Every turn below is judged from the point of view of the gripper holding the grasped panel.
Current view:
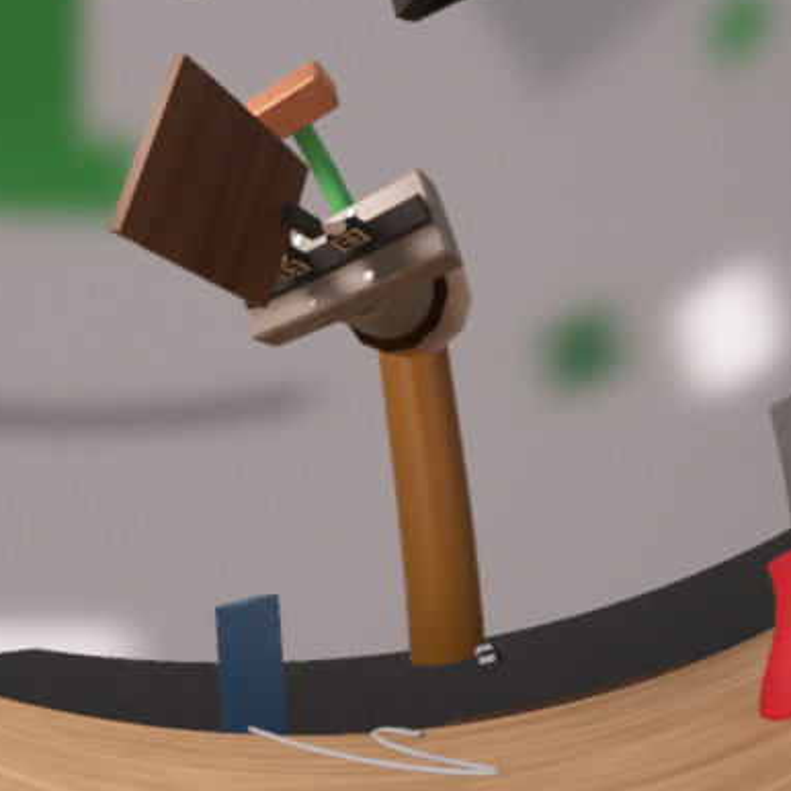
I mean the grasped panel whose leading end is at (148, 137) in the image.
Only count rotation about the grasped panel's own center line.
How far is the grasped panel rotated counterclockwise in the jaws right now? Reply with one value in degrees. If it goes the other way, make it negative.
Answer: 31
